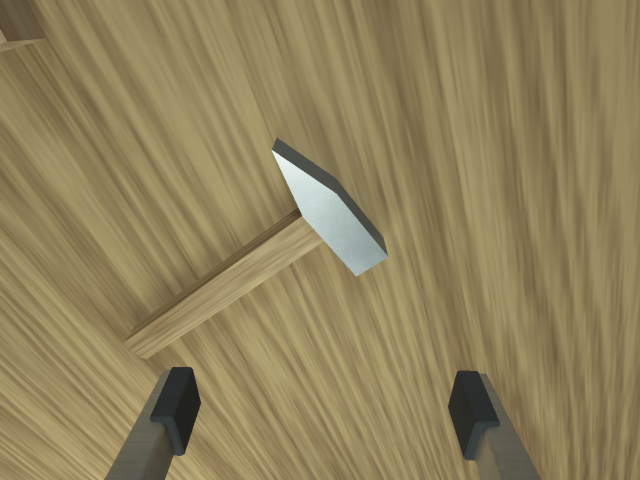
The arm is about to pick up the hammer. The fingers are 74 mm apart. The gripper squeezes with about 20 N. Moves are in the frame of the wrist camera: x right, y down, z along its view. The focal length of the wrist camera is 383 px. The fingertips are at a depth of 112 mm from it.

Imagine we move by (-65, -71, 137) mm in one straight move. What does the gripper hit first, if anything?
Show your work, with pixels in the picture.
Path of the gripper's tip: (324, 387) to (221, 197)
Height above the table: 144 mm to -9 mm
After 133 mm, a finger hits the hammer at (305, 205).
Answer: The hammer

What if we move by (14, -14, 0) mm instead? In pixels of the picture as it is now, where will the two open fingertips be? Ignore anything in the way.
(245, 336) and (499, 339)

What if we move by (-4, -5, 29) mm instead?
(212, 342) and (413, 345)
